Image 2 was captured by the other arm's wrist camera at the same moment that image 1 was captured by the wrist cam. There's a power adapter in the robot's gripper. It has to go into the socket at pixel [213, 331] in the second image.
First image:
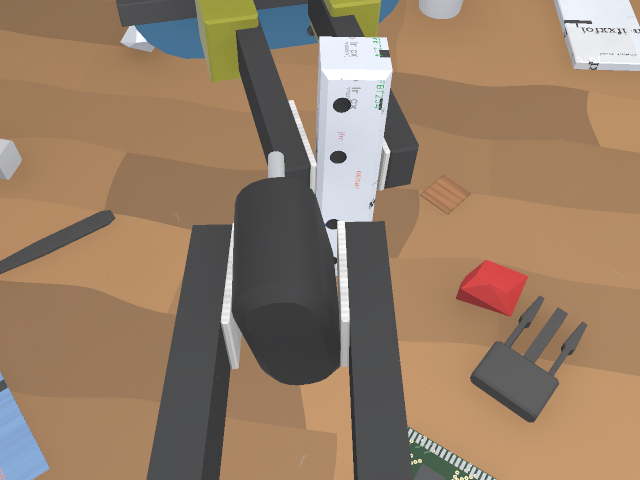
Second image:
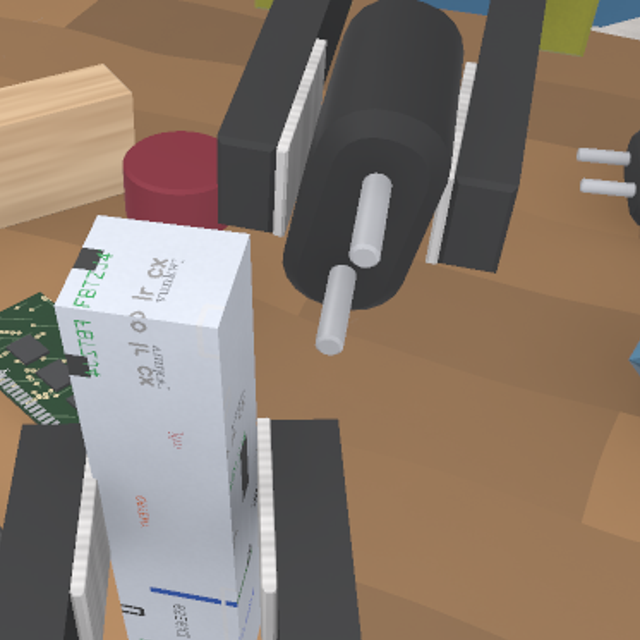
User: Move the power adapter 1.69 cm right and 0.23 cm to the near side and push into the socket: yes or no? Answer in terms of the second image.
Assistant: No. That move goes the wrong way. Tilt the power adapter's rear end 2° right, pivoting on its tip. Roll it 14° clockwise, as seen from its rear end. Shift the power adapter 1.69 cm left and 0.23 cm to the near side. Then push it straight in.
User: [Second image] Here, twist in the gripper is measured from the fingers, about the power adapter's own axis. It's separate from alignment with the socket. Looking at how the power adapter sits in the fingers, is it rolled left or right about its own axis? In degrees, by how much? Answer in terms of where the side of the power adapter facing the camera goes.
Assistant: Right, 11°
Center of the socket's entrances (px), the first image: (340, 132)
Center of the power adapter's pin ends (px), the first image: (284, 181)
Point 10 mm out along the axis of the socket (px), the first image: (341, 154)
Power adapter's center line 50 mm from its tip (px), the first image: (290, 331)
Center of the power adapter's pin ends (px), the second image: (345, 304)
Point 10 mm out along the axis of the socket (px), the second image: (230, 282)
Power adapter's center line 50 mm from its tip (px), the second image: (382, 109)
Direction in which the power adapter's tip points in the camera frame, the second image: [-0.19, 0.75, -0.64]
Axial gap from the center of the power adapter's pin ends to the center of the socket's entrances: 1.46 cm
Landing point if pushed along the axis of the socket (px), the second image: (328, 377)
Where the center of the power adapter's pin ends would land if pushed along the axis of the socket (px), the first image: (284, 147)
